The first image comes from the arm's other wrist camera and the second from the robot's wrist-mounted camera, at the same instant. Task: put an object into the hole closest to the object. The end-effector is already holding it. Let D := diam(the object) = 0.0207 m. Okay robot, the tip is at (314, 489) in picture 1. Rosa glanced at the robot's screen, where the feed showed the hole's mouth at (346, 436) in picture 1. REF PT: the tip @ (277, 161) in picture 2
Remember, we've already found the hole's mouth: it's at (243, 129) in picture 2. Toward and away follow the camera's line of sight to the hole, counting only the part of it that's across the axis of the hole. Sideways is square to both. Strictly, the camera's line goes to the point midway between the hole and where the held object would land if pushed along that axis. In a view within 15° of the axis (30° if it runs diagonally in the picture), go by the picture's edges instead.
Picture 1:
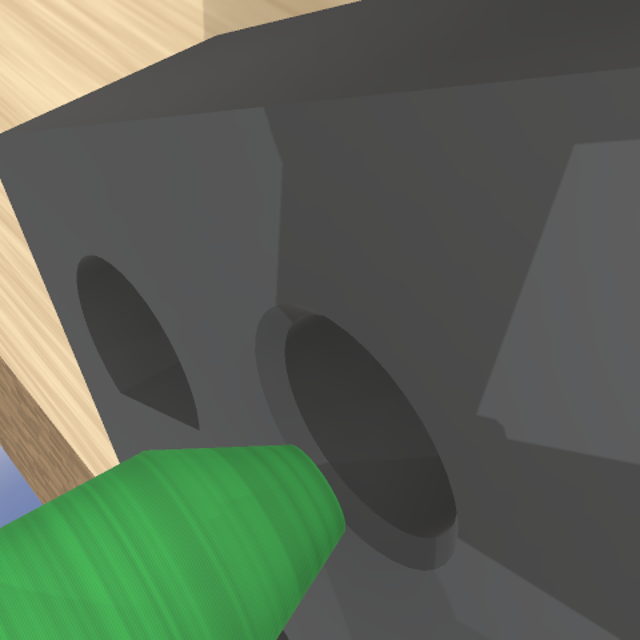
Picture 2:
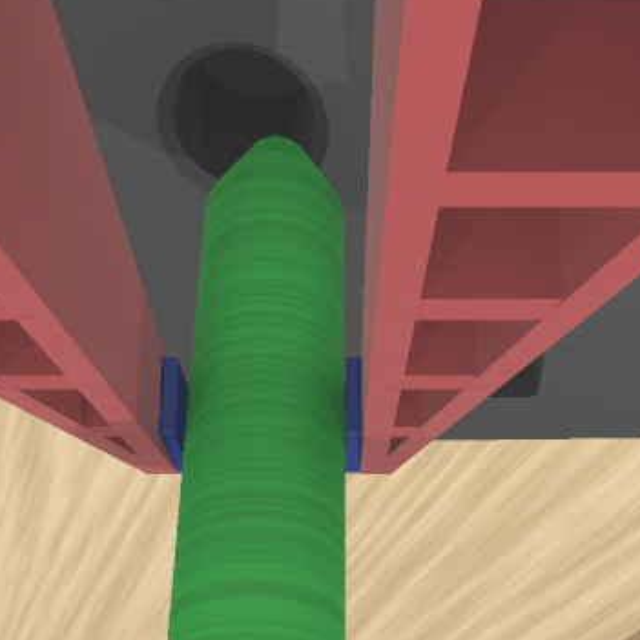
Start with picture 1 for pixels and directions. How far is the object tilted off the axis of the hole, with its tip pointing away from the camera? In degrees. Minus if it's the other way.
-6
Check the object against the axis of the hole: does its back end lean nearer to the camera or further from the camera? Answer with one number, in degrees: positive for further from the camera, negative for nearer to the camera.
6
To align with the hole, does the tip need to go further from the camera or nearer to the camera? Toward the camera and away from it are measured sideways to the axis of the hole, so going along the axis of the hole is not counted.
nearer
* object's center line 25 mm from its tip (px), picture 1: (77, 620)
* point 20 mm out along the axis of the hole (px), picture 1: (158, 545)
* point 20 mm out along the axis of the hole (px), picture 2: (230, 212)
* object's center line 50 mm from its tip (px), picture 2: (266, 428)
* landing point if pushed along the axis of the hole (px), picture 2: (278, 150)
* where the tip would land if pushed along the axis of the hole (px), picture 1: (340, 473)
